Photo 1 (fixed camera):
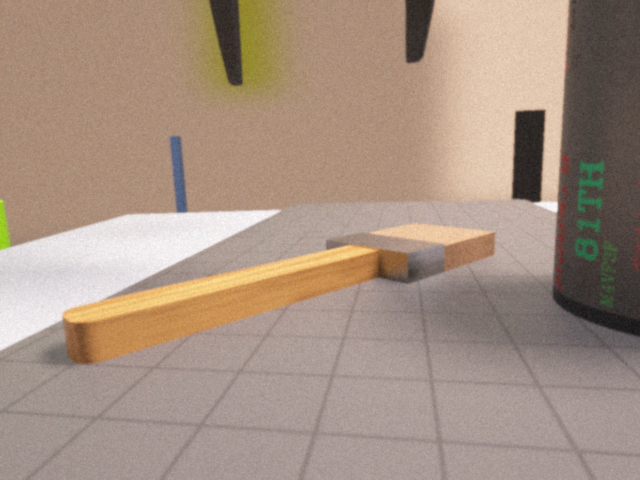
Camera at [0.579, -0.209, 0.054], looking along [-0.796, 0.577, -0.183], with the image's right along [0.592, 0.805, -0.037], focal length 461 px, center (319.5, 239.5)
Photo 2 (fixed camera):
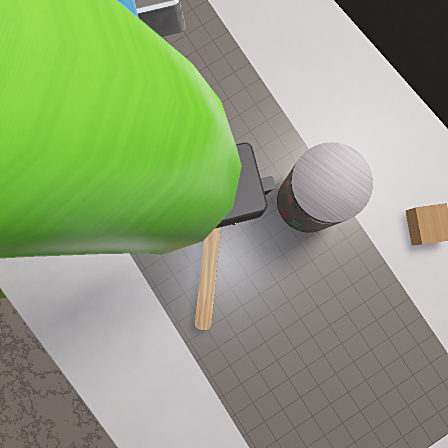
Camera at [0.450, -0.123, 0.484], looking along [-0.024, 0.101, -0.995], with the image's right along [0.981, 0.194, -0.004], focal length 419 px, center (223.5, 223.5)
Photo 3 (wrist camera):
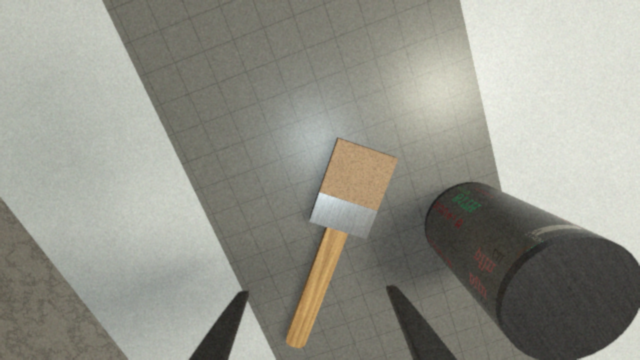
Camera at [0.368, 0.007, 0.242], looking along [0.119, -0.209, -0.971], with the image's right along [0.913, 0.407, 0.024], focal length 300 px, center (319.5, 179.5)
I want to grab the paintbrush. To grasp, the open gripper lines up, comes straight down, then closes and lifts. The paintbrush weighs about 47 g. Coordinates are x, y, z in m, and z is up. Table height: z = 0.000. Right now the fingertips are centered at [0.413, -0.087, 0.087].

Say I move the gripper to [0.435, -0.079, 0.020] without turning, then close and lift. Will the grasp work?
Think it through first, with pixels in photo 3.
Open fingertips: [296, 243] and [395, 240]
Their height above the table: 0.020 m
Way in: clear.
Between the pads: nothing. They close 0.007 m short of it.
Answer: No
